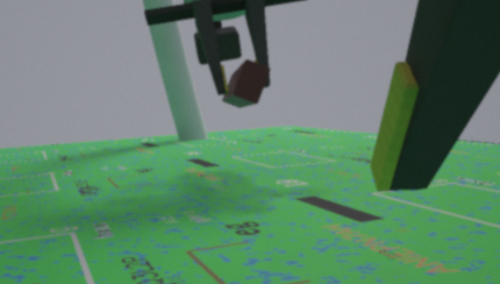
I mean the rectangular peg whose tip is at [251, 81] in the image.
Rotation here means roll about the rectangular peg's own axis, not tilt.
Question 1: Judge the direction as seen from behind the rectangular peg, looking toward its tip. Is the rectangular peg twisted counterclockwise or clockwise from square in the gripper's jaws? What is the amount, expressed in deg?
Counterclockwise, 30.0 degrees
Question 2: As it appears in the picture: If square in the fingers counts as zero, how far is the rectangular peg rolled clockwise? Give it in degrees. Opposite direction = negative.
+30.0
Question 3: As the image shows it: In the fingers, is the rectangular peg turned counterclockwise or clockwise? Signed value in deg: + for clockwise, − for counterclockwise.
+30.0
